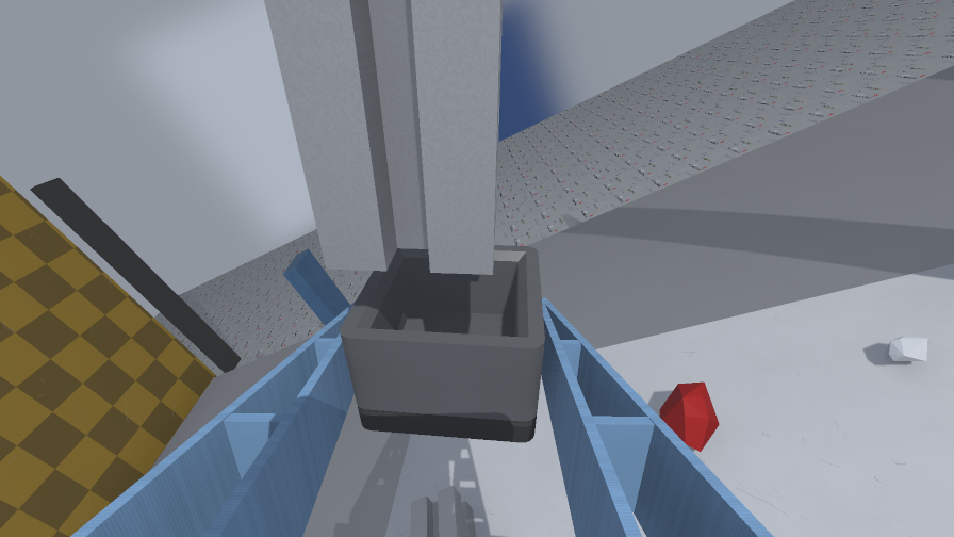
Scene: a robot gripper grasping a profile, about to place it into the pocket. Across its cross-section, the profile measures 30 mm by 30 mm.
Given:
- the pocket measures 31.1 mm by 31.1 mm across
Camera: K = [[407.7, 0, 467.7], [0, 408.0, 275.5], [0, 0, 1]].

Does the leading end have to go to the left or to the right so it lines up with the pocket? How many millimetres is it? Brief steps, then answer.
Leading end at (422, 233), pocket at (452, 284)
Gap along the axis ≈ 15.3 mm
Pushed straight in, it lands at (428, 294)
Its miss has a component of 24.9 px to the left
Scale that way ≈ 4.32 px/mm
Offset = 24.9 / 4.32 = 5.8 mm
Answer: 5.8 mm right
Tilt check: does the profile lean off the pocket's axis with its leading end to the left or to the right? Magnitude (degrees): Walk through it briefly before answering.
Leading end at (422, 233)
30 mm back along its center line: (410, 73)
If it were straight, that would be at (409, 73)
The difference has a component of 1.2 px to the right
At about 5.95 px/mm, that's 1.2 / 5.95 = 0.2 mm
Its rear end leans asin(0.2 / 30) = 0° that way
Answer: 0°
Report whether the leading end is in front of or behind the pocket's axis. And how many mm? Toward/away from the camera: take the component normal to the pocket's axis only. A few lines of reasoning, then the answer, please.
Leading end at (422, 233), pocket at (452, 284)
Gap along the axis ≈ 15.3 mm
Pushed straight in, it lands at (428, 294)
Its miss has a component of 8.1 px toward the viewer
Scale that way ≈ 2.4 px/mm
Offset = 8.1 / 2.4 = 3.4 mm
Answer: 3.4 mm in front
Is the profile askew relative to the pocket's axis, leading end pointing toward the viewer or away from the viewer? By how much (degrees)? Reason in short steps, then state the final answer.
If it were straight, the profile would be seen about 64° from end-on
It's seen about 64° from end-on
Its rear end leans 64 - 64 = 0°
Answer: 0°
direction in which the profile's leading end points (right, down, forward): [0.01, 0.84, 0.54]
